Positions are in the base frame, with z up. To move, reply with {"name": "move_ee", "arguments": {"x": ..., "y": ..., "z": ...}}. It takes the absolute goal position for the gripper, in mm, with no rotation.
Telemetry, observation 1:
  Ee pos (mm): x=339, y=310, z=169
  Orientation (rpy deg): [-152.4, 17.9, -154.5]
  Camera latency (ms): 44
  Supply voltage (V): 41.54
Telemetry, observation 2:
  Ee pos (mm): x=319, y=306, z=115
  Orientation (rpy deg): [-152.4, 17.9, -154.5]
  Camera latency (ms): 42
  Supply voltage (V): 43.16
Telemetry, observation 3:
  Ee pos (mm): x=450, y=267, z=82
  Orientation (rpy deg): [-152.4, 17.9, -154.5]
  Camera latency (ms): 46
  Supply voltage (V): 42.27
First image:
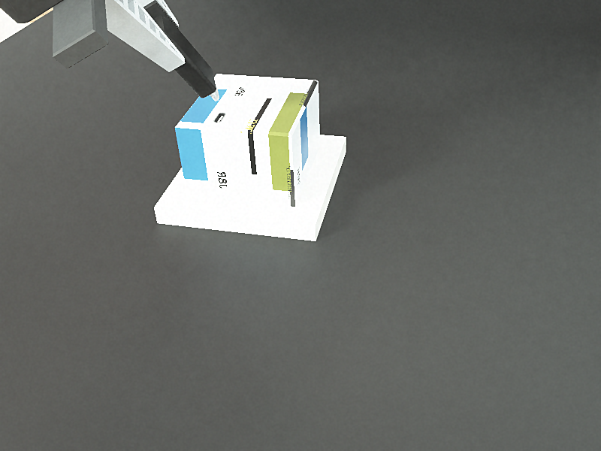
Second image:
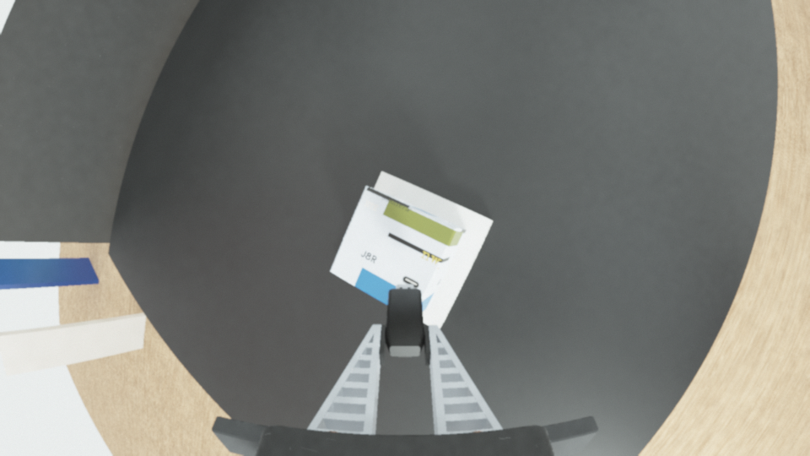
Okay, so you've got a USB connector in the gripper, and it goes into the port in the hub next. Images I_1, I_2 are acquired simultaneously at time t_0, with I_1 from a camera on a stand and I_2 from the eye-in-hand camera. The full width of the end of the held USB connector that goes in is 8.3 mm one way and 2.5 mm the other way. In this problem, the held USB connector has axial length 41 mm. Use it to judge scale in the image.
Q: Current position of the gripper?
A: x=450, y=267, z=82
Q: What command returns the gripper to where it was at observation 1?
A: {"name": "move_ee", "arguments": {"x": 339, "y": 310, "z": 169}}
